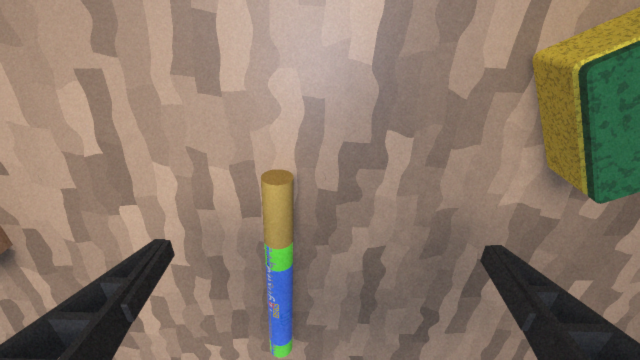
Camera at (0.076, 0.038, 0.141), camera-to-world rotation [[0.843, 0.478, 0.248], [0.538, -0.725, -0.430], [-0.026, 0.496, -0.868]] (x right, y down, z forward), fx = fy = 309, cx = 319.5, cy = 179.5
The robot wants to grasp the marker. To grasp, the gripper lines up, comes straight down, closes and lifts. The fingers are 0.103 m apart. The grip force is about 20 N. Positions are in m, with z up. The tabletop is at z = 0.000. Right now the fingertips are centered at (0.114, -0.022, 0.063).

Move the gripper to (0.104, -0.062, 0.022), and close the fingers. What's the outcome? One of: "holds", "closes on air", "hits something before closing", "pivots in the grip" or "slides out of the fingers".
closes on air

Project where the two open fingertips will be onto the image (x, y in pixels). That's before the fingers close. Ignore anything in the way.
(164, 232) and (371, 236)

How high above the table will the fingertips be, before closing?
0.022 m

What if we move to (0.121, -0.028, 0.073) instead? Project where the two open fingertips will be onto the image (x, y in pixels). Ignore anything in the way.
(173, 288) and (495, 295)

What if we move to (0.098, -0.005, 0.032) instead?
(184, 147) and (452, 150)

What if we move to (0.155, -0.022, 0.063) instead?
(280, 294) and (562, 300)

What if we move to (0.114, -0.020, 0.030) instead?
(208, 191) and (451, 194)
